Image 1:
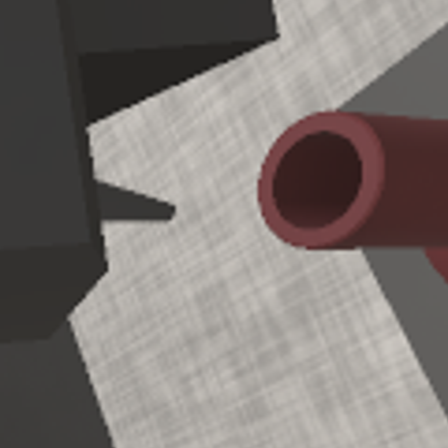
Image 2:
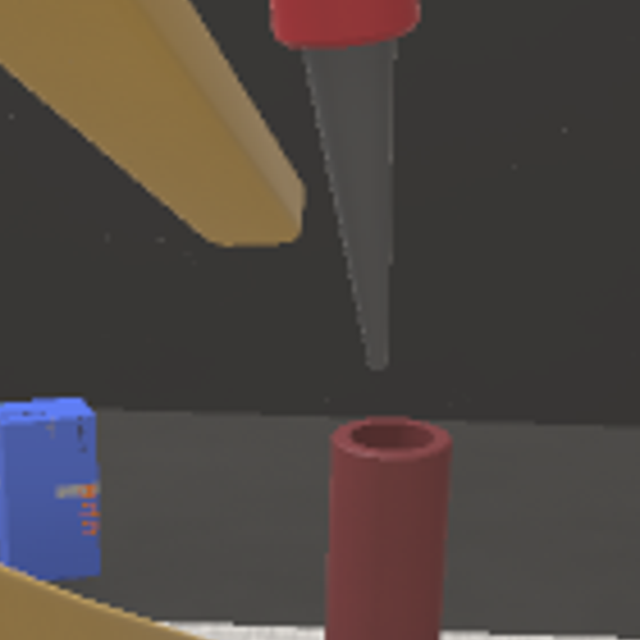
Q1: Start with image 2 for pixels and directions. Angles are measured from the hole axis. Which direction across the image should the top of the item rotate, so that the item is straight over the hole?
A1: Right
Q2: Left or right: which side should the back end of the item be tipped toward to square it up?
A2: Right
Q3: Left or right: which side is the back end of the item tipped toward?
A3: Left
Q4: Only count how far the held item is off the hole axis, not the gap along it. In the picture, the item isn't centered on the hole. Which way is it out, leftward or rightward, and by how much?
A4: Leftward, 2 mm
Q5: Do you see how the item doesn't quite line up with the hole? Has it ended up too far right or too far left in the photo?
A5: It's ended up too far left.
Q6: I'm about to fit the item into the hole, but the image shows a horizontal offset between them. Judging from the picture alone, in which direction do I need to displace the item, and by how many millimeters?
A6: Right, 2 mm.
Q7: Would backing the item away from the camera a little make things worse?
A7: No
